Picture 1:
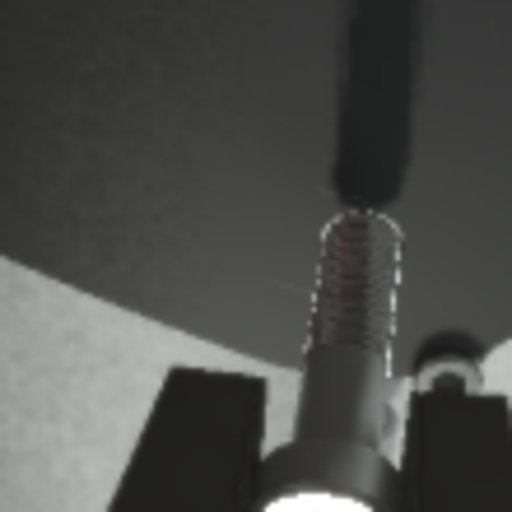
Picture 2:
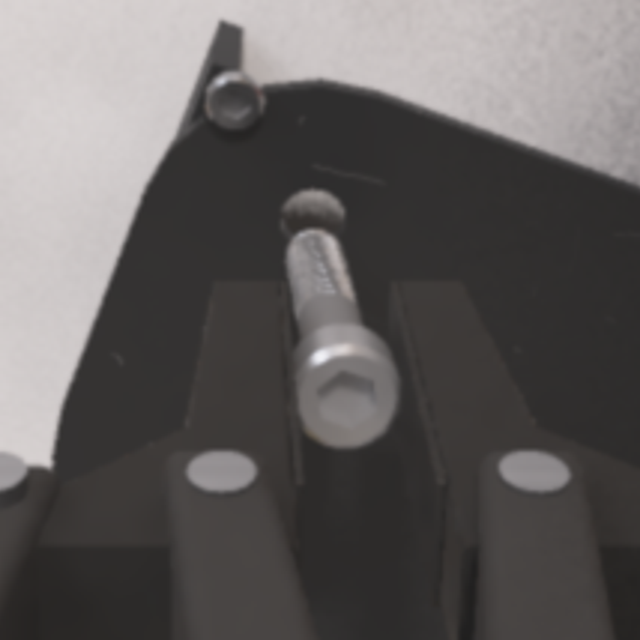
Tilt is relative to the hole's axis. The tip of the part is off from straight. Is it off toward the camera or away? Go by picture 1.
toward

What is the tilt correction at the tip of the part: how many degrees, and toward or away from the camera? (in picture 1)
4° away from the camera

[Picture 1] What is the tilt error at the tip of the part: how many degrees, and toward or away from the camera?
4° toward the camera

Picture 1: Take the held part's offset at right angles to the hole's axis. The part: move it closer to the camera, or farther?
Farther

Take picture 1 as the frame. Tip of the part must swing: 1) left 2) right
1

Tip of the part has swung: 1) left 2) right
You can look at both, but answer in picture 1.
2
